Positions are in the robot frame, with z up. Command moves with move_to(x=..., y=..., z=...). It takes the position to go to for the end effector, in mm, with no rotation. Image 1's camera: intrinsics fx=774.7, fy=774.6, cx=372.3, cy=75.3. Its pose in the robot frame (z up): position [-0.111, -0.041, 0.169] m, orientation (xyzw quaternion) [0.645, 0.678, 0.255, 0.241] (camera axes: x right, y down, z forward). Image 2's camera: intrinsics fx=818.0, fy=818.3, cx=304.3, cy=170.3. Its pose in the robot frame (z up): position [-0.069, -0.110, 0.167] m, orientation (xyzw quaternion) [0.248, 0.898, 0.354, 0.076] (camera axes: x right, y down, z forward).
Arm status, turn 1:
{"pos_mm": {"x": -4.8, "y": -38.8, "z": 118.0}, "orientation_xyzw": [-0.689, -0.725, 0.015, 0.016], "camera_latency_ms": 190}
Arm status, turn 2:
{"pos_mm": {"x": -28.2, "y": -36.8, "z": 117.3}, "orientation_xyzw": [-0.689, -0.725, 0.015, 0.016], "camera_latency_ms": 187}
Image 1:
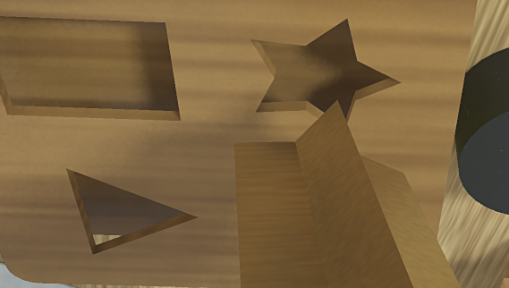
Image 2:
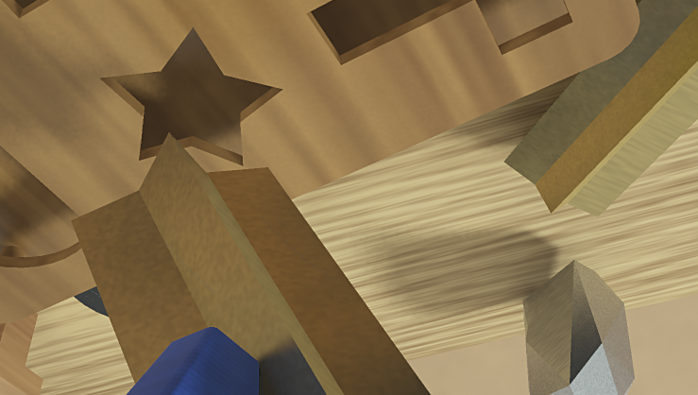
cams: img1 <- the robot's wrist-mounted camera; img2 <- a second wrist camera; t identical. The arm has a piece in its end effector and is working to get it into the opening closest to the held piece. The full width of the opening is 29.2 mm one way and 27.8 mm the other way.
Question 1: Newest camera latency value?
187 ms
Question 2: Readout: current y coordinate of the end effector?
-36.8 mm
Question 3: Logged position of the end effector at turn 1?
{"x": -4.8, "y": -38.8, "z": 118.0}
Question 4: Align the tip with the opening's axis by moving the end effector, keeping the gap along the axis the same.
move_to(x=-29.3, y=-37.1, z=117.3)
